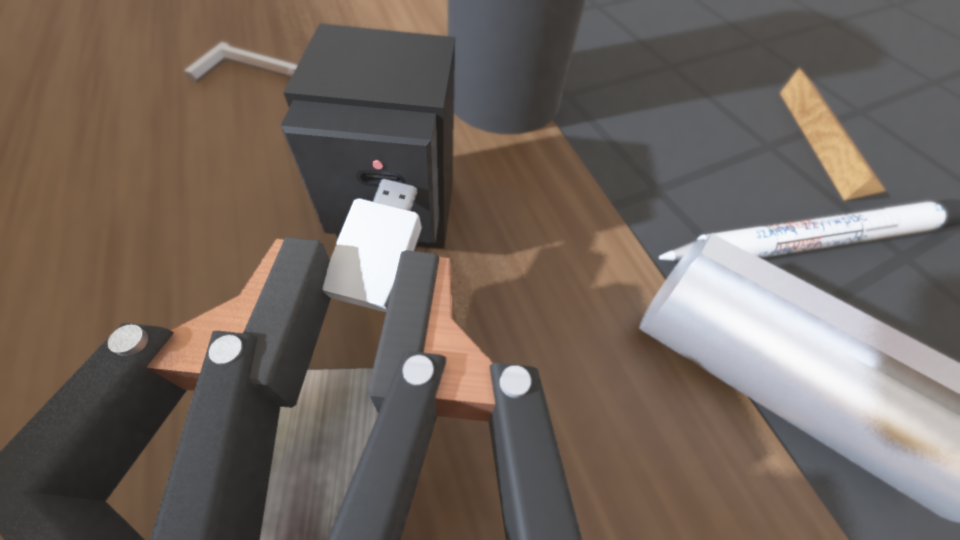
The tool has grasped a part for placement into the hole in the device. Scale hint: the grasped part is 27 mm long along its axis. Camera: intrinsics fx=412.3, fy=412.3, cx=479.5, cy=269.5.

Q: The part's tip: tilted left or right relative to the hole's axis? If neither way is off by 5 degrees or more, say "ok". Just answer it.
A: Right

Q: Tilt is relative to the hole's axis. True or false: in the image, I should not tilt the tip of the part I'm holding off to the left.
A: False

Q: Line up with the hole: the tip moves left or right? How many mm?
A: Left, 4 mm

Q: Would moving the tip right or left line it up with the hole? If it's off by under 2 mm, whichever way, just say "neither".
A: Left

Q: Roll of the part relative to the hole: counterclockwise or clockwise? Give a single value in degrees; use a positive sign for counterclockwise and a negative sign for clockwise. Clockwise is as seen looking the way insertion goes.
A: -0.2

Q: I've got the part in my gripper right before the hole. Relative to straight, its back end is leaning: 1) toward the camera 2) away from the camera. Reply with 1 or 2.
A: 2

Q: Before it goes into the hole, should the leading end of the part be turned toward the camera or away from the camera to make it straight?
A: away

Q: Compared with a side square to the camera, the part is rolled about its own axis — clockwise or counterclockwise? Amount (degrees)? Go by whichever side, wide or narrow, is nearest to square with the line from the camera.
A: Counterclockwise, 18.2 degrees
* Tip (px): (399, 184)
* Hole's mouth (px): (380, 179)
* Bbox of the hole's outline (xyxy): [360, 172, 401, 185]
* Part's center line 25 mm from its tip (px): (360, 290)
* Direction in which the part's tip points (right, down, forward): [0.25, -0.91, 0.34]
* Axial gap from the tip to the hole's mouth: 1 mm
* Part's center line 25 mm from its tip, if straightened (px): (377, 282)
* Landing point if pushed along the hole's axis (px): (400, 181)
